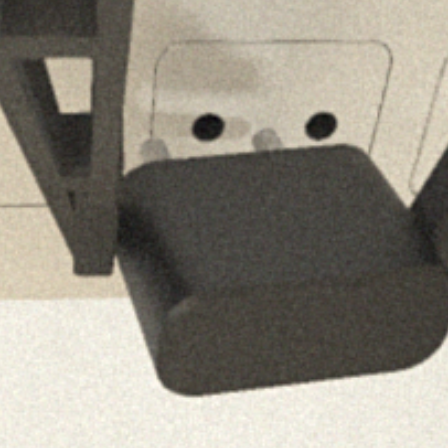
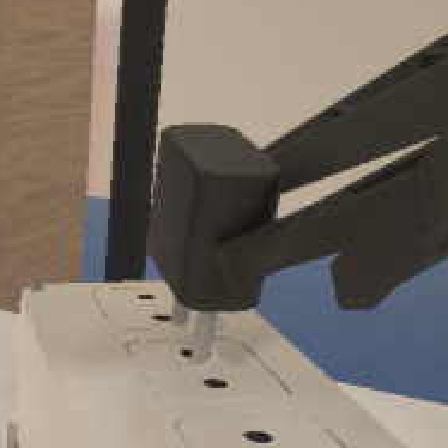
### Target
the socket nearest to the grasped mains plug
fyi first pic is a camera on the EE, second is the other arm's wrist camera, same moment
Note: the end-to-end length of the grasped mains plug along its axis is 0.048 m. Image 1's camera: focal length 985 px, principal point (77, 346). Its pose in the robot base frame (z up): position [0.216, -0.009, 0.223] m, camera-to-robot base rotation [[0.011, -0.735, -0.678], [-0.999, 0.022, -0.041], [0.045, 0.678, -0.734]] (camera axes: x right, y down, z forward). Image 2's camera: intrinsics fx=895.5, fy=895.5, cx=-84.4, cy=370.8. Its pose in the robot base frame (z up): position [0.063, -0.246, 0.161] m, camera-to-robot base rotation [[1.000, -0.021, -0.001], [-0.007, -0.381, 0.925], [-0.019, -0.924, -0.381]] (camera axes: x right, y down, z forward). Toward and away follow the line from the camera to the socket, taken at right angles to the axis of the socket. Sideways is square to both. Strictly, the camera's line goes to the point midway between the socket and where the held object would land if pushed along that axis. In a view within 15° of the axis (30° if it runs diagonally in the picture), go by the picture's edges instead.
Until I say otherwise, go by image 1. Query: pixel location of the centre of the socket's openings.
(264, 127)

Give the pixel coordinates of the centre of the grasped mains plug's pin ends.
(208, 142)

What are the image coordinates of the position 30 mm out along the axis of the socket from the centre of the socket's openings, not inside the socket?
(302, 233)

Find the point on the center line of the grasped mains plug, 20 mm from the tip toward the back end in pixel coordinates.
(245, 212)

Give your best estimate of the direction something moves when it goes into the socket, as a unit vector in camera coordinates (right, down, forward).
[-0.04, -0.68, 0.73]

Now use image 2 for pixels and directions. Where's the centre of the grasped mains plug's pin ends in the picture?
(189, 340)

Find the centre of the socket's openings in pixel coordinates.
(202, 367)

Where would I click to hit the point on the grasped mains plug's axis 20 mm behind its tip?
(200, 265)

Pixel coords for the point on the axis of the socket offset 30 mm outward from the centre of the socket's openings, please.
(216, 245)

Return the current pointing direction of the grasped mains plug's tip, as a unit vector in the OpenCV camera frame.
[0.02, 0.86, 0.50]

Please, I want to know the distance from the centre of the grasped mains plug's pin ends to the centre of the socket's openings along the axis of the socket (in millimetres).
3.4

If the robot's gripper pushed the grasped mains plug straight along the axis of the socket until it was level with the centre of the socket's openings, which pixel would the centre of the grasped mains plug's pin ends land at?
(187, 352)

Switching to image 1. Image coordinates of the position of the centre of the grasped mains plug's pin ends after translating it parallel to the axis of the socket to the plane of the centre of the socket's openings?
(205, 131)

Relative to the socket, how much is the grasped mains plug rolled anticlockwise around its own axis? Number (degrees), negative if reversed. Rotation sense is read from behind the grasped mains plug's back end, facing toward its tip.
0

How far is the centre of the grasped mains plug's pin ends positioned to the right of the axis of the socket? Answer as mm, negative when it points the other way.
-9.5

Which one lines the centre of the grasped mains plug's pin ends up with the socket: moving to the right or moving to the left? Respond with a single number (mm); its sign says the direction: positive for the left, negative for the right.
-9.5

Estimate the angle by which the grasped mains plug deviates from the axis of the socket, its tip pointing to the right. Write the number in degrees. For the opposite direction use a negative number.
-7

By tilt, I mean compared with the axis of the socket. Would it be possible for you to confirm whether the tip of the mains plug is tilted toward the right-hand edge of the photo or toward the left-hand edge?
It is tilted toward the left-hand edge.

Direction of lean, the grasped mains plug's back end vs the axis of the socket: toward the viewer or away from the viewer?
Away

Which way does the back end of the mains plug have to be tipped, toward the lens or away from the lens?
Toward the lens

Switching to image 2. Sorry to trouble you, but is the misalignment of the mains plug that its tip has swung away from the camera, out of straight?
Yes

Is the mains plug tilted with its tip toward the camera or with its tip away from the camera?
It's tilted 7° with its tip away from the camera.
